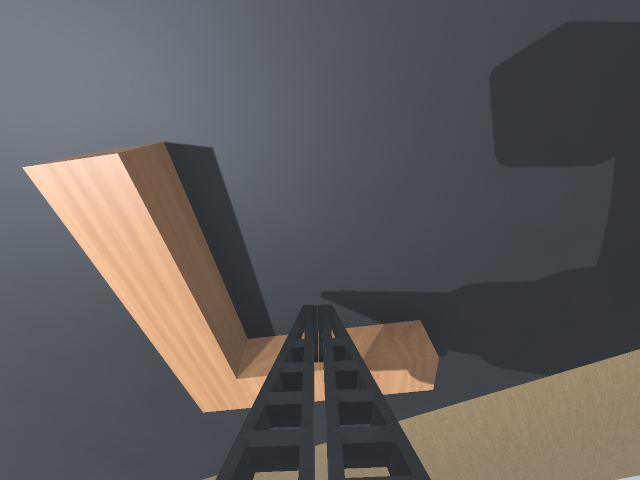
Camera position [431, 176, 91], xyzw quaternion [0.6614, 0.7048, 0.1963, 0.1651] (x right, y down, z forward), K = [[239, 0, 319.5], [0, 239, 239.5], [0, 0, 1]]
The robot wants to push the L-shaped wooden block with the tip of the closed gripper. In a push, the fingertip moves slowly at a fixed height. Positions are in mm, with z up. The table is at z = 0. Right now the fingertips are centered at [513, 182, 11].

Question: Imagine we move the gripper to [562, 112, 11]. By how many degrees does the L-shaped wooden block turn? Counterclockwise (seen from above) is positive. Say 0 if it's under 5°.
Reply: 0

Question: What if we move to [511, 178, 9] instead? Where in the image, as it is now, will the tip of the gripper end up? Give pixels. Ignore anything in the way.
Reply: [309, 301]

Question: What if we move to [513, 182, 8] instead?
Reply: [317, 303]

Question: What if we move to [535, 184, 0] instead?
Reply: [317, 323]

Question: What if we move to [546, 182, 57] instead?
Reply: [313, 469]

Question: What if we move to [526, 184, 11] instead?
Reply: [319, 328]

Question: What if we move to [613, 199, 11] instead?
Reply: [333, 416]
